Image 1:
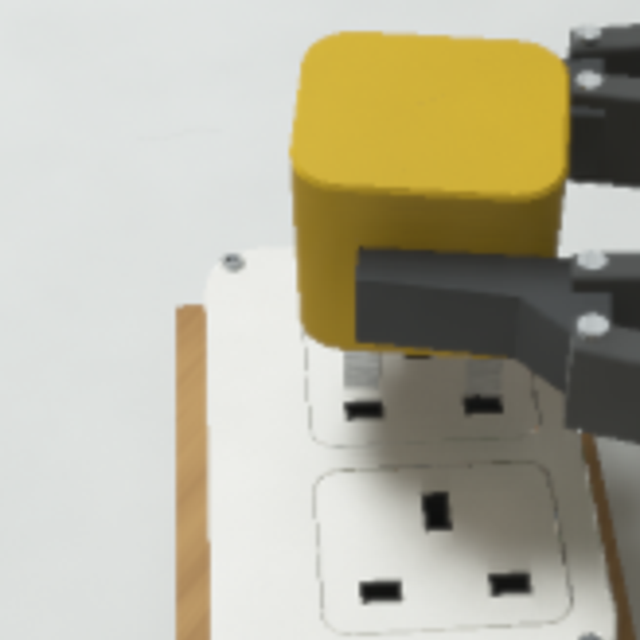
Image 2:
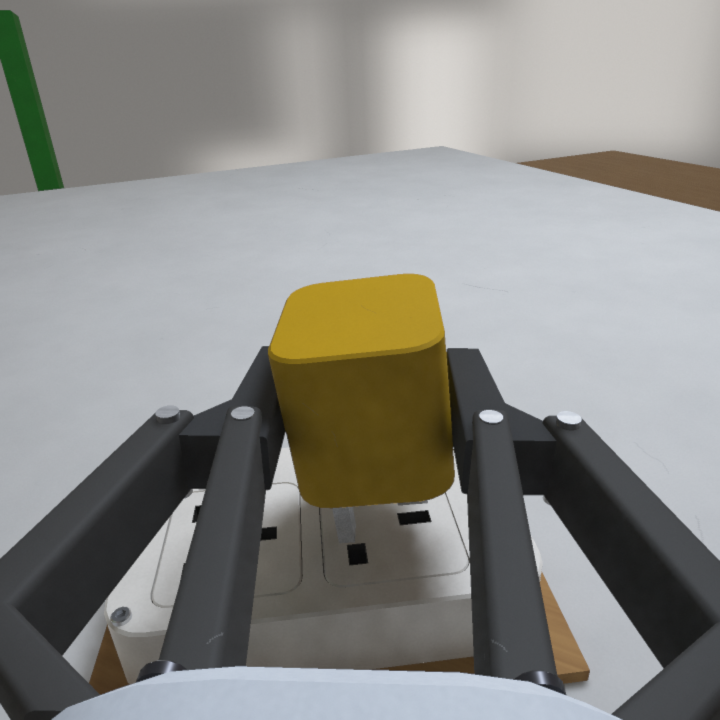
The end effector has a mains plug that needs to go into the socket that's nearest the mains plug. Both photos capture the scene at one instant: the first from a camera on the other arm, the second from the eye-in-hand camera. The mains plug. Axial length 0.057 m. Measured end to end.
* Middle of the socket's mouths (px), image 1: (419, 370)
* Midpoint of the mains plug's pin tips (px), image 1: (425, 345)
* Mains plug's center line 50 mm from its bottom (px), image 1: (431, 140)
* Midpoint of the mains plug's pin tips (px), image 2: (384, 502)
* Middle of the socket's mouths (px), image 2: (387, 520)
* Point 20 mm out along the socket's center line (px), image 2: (385, 462)
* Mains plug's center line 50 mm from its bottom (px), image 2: (360, 336)
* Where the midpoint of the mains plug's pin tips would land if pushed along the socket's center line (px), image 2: (385, 523)
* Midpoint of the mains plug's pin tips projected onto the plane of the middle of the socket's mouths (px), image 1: (424, 373)
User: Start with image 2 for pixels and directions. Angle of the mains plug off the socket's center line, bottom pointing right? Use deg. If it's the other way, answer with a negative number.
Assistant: +5
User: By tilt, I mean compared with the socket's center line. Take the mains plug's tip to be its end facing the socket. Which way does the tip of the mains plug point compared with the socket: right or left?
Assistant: Right
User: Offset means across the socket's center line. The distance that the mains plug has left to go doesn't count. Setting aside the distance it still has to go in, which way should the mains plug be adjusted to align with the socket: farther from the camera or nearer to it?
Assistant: Farther
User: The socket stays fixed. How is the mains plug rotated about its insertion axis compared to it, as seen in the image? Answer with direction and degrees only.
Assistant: clockwise 8 degrees
